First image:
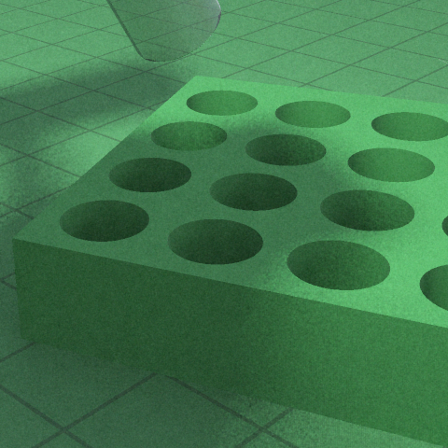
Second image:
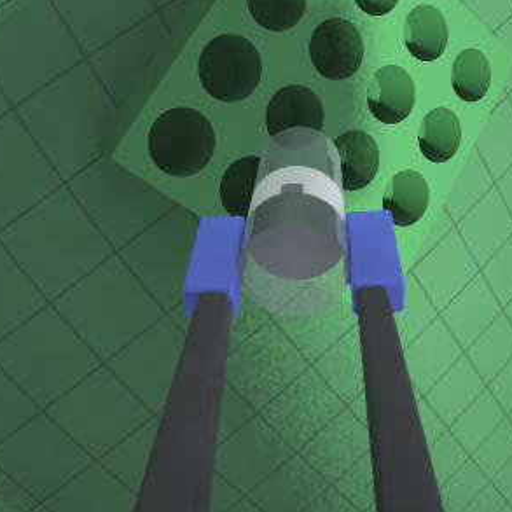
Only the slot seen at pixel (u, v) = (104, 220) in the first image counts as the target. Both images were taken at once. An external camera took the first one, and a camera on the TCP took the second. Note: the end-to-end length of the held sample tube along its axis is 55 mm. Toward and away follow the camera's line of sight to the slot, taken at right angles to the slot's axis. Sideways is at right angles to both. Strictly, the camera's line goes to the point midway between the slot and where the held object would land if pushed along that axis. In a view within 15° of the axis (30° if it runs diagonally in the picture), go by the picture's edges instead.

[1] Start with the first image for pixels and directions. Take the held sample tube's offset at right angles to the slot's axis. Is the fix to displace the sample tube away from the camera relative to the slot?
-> No

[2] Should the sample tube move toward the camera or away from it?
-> toward

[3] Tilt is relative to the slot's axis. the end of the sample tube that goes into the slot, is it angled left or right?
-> right

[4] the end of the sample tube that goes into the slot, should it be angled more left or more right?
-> left

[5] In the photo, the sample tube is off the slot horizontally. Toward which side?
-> The right side

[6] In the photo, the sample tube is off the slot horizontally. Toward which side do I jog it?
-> The left side

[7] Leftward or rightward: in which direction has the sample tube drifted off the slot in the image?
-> Rightward

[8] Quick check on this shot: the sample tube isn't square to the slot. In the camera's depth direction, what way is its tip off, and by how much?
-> Away from the camera, 22°

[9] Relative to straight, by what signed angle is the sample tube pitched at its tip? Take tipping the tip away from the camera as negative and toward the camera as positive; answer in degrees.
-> -22°
